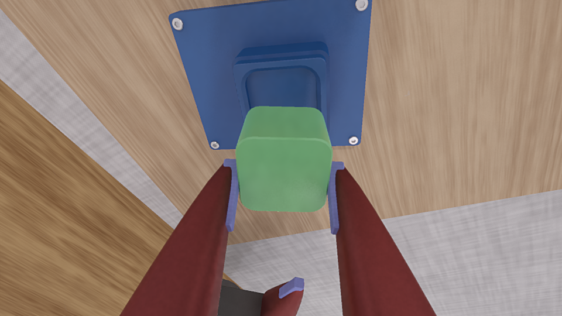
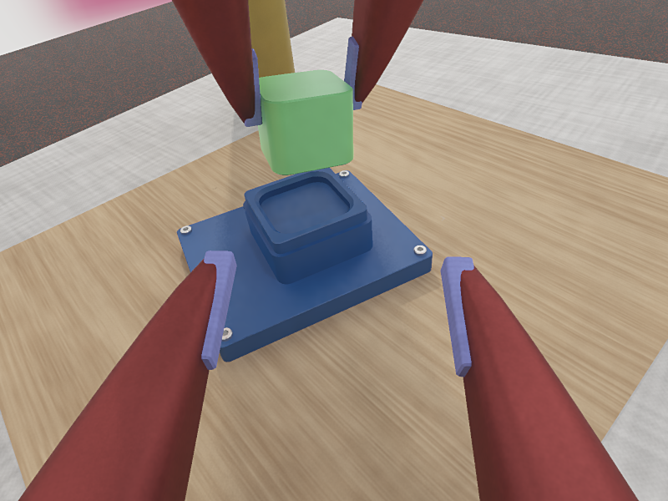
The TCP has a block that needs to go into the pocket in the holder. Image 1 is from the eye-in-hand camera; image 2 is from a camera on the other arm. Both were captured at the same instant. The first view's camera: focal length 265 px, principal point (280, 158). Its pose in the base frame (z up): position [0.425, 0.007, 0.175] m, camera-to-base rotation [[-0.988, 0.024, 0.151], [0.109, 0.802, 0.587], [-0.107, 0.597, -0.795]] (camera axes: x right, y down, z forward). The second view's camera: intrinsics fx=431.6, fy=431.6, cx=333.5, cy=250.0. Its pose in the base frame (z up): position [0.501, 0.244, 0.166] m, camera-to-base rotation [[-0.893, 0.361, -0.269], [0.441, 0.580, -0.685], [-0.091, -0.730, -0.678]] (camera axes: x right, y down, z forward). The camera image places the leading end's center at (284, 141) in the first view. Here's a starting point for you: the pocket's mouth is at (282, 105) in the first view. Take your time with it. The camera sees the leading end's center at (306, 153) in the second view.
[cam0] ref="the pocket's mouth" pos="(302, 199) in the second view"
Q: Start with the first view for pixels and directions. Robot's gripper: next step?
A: Swing the block's back end 4.0° left and 4.9° farther from the camera, pivoting on its leading end. Twist it 6.9° counterclockwise, as seen from its back end. Move the block 4.9 mm left and 4.7 mm closer to the camera. Then guide it straight in.
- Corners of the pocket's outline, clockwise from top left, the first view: (241, 73), (316, 67), (318, 134), (254, 136)
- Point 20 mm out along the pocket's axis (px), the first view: (278, 122)
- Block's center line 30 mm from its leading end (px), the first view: (283, 177)
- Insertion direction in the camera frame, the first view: [0.11, -0.60, 0.80]
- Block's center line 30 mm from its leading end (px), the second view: (300, 86)
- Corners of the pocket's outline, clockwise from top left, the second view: (253, 193), (321, 169), (356, 206), (280, 235)
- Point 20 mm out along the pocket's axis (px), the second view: (297, 165)
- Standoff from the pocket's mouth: 28.4 mm
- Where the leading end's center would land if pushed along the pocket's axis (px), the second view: (313, 203)
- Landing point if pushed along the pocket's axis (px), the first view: (289, 114)
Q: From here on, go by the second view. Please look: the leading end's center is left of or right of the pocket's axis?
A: Right
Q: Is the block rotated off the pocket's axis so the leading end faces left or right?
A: Left
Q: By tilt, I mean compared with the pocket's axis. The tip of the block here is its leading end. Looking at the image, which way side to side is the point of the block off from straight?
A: Left
